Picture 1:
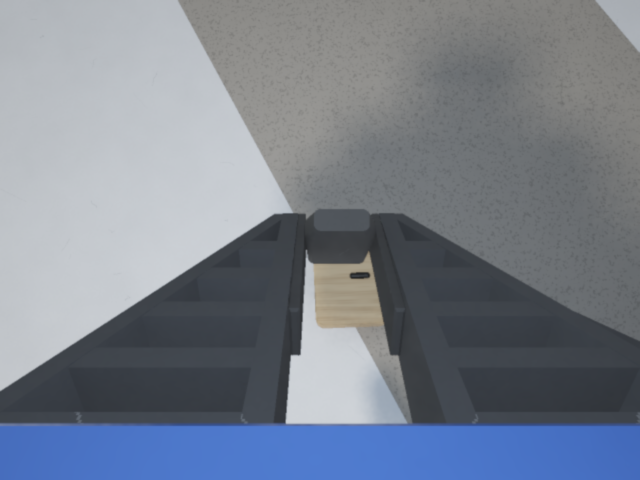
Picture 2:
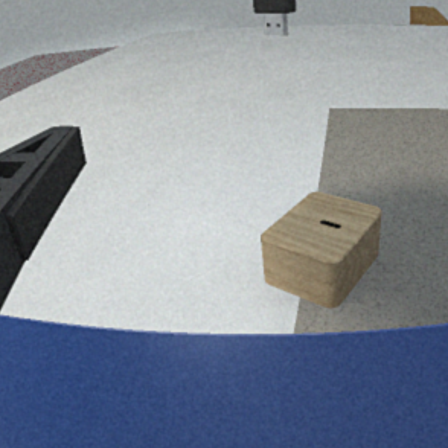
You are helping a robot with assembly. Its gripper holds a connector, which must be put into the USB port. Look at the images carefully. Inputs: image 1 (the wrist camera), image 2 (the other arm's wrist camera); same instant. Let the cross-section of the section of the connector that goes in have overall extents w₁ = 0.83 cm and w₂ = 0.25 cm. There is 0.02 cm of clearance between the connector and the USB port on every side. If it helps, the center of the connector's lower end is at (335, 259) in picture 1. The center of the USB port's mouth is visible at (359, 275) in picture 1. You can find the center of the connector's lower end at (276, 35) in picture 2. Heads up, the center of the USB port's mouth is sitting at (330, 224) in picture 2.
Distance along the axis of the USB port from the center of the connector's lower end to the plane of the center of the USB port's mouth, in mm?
67.4 mm

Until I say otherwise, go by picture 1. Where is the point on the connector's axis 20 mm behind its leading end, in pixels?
(338, 238)

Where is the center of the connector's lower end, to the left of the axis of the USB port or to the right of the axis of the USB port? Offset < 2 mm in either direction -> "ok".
left

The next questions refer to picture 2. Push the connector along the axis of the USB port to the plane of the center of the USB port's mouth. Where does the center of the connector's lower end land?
(288, 224)

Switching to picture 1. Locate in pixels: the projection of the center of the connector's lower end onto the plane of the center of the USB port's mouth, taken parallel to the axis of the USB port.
(329, 295)

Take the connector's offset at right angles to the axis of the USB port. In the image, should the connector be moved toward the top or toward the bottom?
Top

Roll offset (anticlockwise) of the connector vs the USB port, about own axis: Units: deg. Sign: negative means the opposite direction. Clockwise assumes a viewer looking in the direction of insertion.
-2

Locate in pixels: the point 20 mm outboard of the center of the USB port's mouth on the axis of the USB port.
(364, 265)

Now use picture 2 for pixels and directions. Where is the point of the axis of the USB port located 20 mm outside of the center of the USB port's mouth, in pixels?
(330, 174)

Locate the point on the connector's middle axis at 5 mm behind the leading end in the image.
(275, 19)
